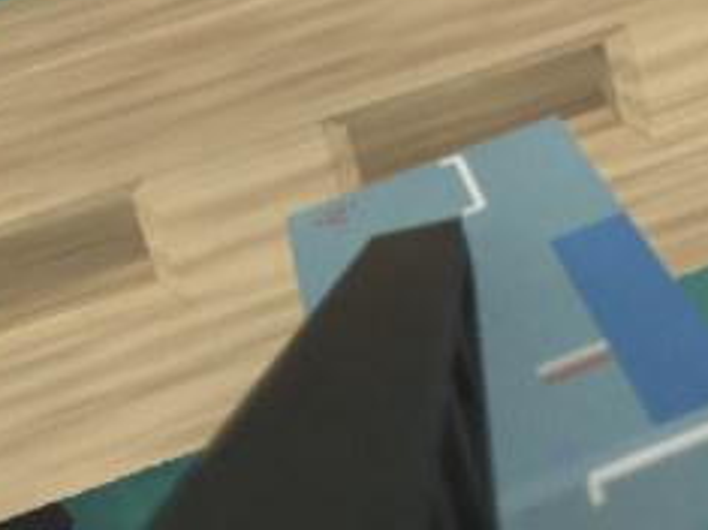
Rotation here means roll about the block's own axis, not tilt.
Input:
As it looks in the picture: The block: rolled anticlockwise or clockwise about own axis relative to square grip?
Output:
anticlockwise
